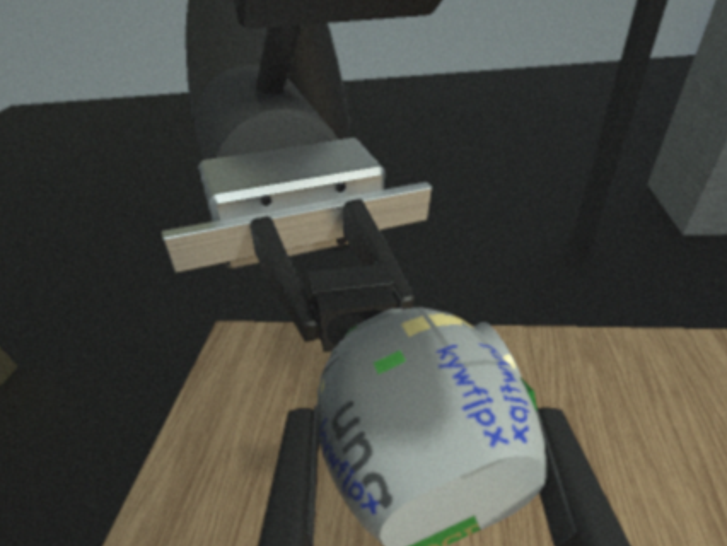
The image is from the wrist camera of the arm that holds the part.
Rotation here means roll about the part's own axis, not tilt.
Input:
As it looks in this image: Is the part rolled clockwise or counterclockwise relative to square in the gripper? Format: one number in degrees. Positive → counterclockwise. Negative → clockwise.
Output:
22
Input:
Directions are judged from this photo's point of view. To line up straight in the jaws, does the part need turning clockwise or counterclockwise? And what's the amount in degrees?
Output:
clockwise, 22°
